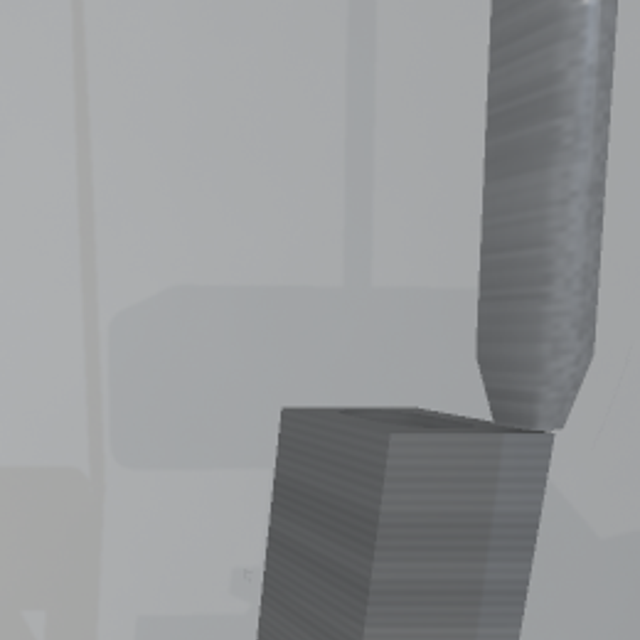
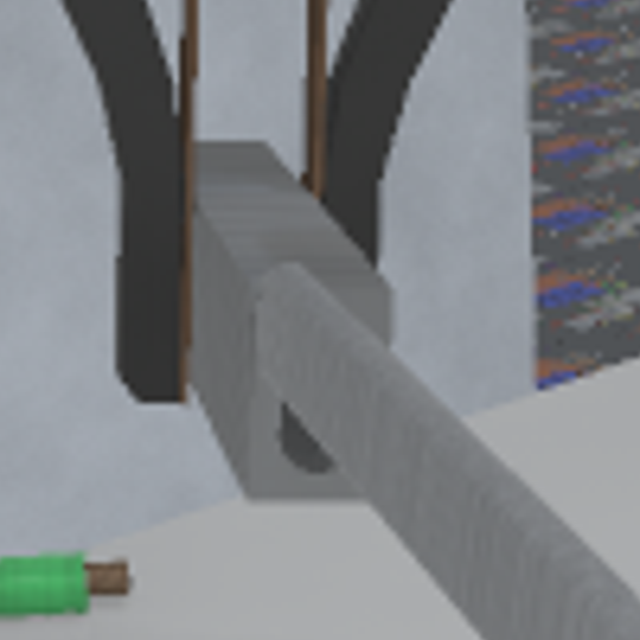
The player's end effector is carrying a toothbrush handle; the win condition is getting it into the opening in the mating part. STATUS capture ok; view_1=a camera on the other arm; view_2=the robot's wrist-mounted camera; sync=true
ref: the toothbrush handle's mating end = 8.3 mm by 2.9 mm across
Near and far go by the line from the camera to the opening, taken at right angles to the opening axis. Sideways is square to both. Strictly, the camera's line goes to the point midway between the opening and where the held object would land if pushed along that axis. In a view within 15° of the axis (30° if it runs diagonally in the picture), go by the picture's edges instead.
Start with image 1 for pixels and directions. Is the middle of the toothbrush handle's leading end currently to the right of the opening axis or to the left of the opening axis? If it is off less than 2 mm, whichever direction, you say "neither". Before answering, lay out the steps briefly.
Leading end at (527, 426), opening at (403, 418)
Gap along the axis ≈ 0.3 mm
Pushed straight in, it lands at (526, 430)
Its miss has a component of 123.8 px right
Scale that way ≈ 19.04 px/mm
Offset = 123.8 / 19.04 = 6.5 mm
Final answer: Right
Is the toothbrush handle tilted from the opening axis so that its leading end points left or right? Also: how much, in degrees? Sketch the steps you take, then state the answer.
Leading end at (527, 426)
10 mm back along its center line: (537, 245)
If it were straight, that would be at (557, 244)
The difference has a component of 20.4 px left
At about 21.57 px/mm, that's 20.4 / 21.57 = 0.9 mm
Its rear end leans asin(0.9 / 10) = 5° that way, so its leading end points right
Final answer: 5° right
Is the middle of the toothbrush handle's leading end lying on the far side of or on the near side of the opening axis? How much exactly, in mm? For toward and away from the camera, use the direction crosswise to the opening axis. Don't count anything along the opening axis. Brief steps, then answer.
Image 1: leading end at (527, 426), opening at (403, 418)
Image 2: leading end at (269, 307), opening at (320, 397)
Let g be the gap along the axis, d the offset away from image 1's camera, and s the offset to the right in image 1
s ≈ 6.5 mm
In image 1 it looks -0.1 mm out along the axis: 1.0 g + 0.09 d = -0.1
In image 2 it looks 0.4 mm across the axis (right is positive): -0.91 d - 0.43 s = 0.4
Solving: g = 0.2 mm, d = -3.5 mm
Final answer: 3.5 mm to the near side
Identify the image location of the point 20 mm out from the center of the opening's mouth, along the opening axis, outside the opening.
(450, 76)
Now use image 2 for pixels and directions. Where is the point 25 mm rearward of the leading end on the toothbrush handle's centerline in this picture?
(373, 419)
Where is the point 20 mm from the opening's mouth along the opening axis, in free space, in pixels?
(376, 484)
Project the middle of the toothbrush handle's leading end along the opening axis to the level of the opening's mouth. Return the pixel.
(268, 306)
